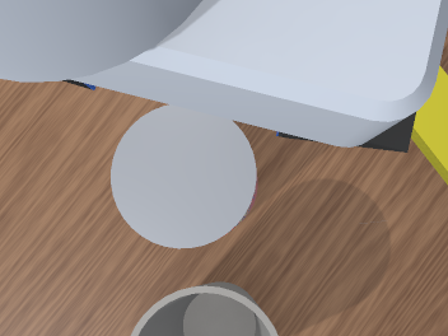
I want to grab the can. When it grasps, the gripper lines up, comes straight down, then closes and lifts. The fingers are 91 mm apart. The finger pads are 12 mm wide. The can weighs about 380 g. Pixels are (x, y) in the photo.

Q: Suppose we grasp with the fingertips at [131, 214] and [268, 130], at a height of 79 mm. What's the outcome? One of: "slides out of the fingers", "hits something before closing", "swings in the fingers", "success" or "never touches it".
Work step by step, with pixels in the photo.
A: Way in: clear.
The fingers overlap it by 31 mm from their tips.
Width at the pads: 73 mm
Once gripped, the pads press on it head-on.
Weight: about 380 g
Center of mass: [197, 180], 2 mm horizontally from the middle of where it's gripped
The pads can hold that.
Answer: success
